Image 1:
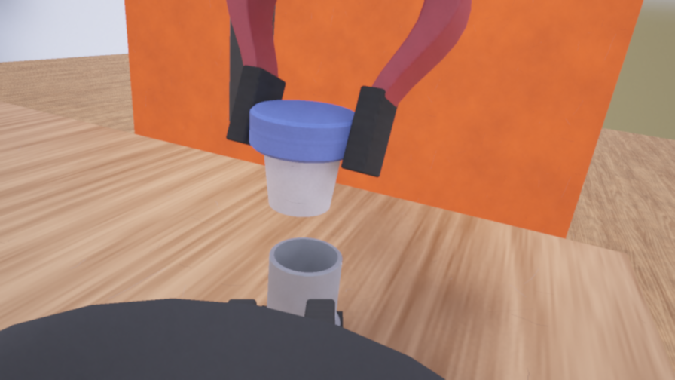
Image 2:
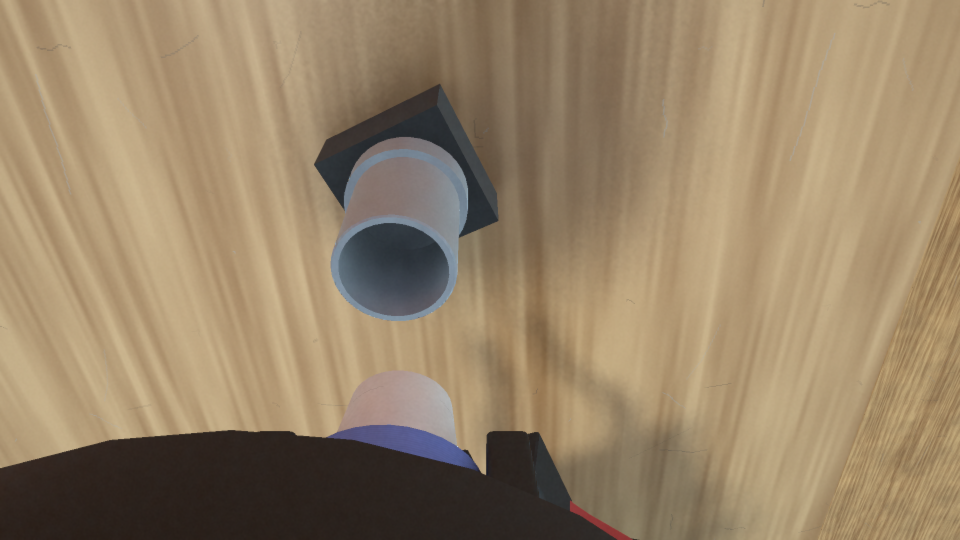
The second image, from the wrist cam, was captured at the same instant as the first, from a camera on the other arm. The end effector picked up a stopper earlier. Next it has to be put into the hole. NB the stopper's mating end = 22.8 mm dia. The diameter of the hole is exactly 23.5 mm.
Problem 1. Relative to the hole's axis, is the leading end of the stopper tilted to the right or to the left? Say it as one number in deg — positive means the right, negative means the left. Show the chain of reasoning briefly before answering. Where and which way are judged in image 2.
Leading end at [401, 409]
10 mm back along its center line: [396, 449]
If it were straight, that would be at [396, 449]
The difference has a component of 0.4 px to the left
At about 5.68 px/mm, that's 0.4 / 5.68 = 0.1 mm
Its rear end leans asin(0.1 / 10) = 1° that way, so its leading end points to the right
=> +1

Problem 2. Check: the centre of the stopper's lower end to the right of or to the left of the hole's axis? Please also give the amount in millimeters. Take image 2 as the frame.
5.7 mm right

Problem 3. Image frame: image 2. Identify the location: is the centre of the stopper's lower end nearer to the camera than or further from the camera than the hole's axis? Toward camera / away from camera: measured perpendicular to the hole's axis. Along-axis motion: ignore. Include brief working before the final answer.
Image 2: leading end at [401, 409], hole at [393, 271]
Image 1: leading end at [299, 203], hole at [306, 254]
Let g be the gap along the axis, d the offset away from image 2's camera, and s the offset to the right in image 2
s ≈ 5.7 mm
In image 2 it looks 25.3 mm out along the axis: 0.55 g + 0.83 d - 0.03 s = 25.3
In image 1 it looks 15.8 mm out along the axis: 0.86 g - 0.41 d - 0.31 s = 15.8
Solving: g = 26.6 mm, d = 13.0 mm
=> Further
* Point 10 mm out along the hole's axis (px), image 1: [308, 230]
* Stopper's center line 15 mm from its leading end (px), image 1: [302, 158]
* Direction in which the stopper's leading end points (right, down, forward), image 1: [-0.09, 0.92, 0.37]
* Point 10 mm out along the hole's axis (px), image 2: [388, 298]
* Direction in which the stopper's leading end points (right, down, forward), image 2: [0.01, -0.54, 0.84]
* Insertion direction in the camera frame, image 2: [0.00, -0.54, 0.84]
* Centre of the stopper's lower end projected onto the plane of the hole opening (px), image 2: [412, 323]
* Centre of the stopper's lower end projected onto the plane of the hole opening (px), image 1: [294, 275]
